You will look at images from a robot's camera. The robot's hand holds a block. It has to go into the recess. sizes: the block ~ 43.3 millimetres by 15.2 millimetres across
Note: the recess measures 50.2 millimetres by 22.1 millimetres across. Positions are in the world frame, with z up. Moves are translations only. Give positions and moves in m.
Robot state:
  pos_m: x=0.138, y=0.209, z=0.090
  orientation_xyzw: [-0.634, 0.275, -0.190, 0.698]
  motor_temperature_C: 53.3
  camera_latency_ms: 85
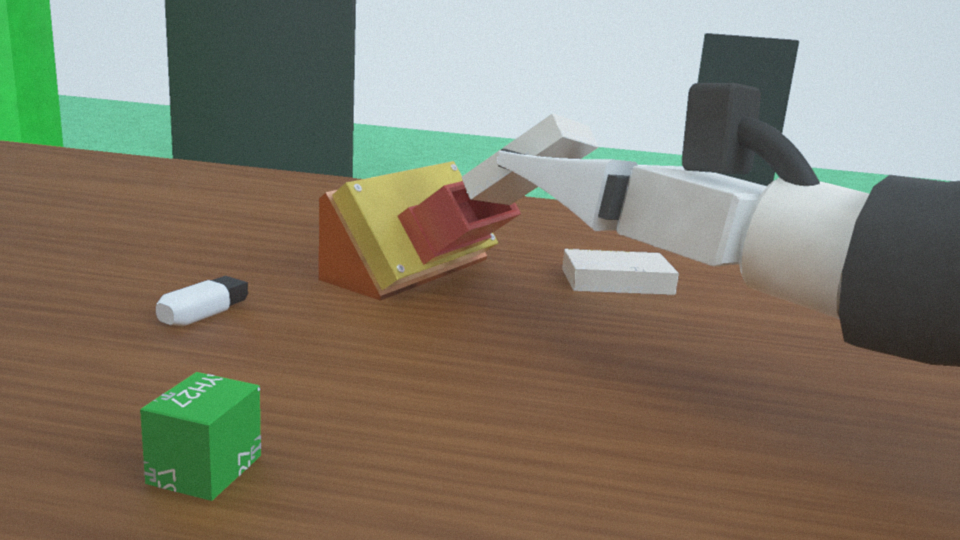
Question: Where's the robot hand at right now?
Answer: x=0.138, y=0.209, z=0.090
